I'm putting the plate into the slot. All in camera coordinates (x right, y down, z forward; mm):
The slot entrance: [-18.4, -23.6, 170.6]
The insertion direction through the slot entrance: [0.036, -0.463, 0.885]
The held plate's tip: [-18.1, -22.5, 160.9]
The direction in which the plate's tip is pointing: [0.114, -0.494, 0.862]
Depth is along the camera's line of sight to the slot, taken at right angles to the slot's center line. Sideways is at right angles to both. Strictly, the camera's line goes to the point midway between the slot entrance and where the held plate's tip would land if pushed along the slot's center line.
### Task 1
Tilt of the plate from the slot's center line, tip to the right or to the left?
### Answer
right
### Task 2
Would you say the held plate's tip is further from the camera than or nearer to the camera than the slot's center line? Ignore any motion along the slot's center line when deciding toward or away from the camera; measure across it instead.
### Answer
nearer
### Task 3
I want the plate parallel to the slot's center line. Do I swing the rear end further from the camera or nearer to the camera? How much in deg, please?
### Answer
4° nearer
